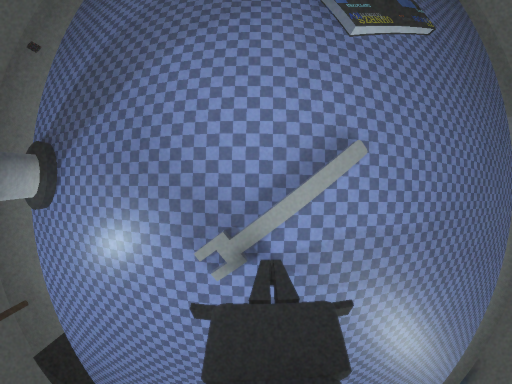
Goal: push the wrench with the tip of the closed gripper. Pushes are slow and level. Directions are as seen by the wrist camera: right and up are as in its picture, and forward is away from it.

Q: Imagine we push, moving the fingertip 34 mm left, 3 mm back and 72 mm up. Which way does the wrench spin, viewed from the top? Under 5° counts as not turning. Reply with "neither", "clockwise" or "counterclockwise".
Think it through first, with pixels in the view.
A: The push goes from [270, 262] to [227, 173].
In the view, it goes mostly up.
The center of mass is at [279, 212].
The push's line passes left of the center of mass.
Pushing up, left of the center of mass, turns it clockwise.
Answer: clockwise
